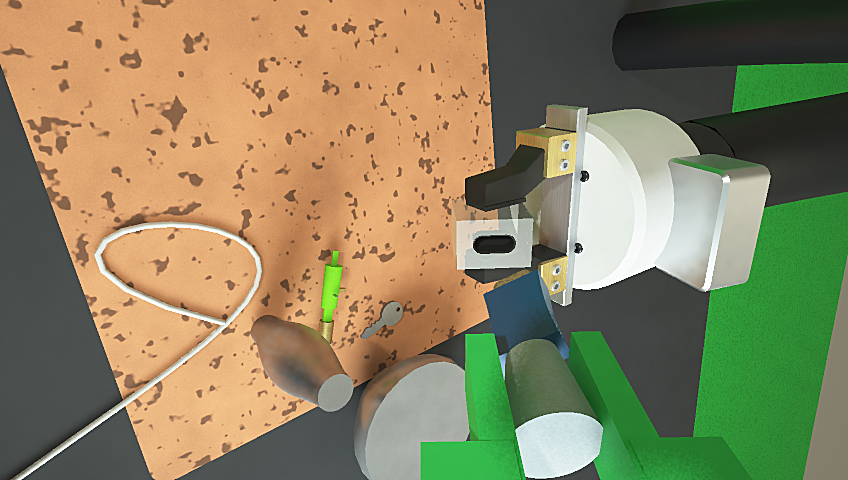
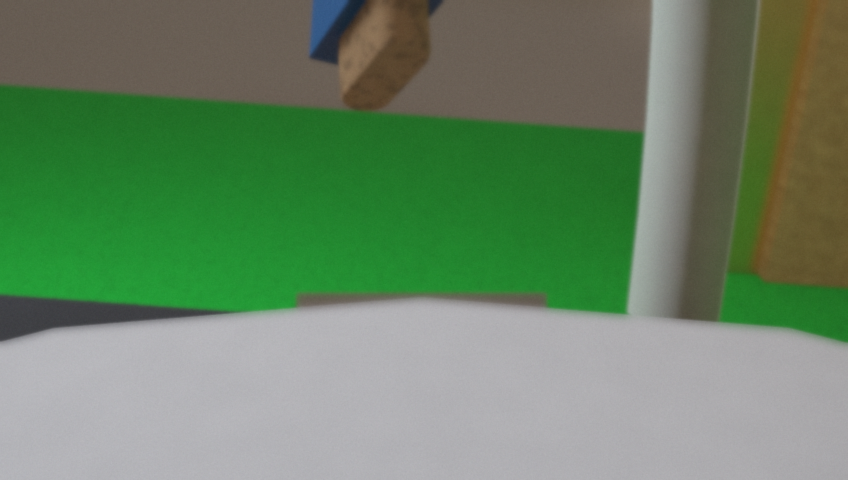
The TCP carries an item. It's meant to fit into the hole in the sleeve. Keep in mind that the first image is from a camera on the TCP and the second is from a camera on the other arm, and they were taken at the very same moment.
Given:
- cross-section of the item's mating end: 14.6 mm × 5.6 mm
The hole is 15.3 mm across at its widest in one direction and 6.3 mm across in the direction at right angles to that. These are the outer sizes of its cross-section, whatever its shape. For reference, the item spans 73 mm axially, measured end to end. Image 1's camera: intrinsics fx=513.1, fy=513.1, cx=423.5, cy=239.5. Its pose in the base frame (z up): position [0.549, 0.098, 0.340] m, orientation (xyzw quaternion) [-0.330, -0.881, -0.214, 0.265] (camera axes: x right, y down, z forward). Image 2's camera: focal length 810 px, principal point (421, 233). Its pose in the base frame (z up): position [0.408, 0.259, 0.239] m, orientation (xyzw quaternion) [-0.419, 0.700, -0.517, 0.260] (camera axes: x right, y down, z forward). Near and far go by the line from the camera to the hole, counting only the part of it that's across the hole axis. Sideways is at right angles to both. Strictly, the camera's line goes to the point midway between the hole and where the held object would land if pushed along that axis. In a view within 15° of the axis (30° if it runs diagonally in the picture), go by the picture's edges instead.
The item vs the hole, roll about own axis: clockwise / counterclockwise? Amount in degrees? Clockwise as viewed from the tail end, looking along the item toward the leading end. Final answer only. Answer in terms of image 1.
28° counterclockwise
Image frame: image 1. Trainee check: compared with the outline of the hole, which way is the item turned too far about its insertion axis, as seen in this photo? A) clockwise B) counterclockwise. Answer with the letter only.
B
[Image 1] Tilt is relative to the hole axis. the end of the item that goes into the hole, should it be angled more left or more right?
left
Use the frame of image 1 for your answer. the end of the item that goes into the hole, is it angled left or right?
right
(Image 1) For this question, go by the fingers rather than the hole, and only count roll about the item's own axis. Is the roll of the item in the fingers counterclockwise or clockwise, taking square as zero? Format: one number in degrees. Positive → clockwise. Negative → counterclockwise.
-28
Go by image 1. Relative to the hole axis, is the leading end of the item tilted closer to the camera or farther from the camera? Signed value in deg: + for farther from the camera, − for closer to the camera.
-2
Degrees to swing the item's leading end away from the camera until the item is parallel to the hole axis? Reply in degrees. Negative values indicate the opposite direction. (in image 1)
+2
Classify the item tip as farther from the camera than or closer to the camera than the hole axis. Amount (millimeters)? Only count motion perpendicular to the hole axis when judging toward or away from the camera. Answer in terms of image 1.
5 mm farther
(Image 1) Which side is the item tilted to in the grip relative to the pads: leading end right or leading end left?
Right
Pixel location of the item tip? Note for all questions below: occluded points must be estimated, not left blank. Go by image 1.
(513, 281)
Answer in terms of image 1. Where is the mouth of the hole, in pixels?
(494, 244)
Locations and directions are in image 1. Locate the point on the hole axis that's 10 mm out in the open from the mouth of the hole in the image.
(498, 254)
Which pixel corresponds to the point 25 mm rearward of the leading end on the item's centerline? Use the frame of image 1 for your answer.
(523, 322)
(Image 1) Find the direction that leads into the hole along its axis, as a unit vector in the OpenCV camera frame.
[-0.02, -0.36, 0.93]
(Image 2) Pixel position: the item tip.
(383, 79)
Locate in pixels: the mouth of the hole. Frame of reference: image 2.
(421, 326)
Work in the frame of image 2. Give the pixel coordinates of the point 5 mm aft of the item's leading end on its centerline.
(382, 38)
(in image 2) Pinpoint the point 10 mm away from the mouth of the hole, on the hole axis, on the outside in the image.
(421, 228)
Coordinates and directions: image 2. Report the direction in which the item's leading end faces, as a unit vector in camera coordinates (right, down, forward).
[0.06, 0.93, -0.35]
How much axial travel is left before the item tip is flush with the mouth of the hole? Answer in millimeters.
25 mm
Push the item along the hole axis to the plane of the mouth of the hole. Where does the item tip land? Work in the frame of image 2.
(380, 321)
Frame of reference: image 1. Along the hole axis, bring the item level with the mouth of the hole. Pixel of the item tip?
(501, 253)
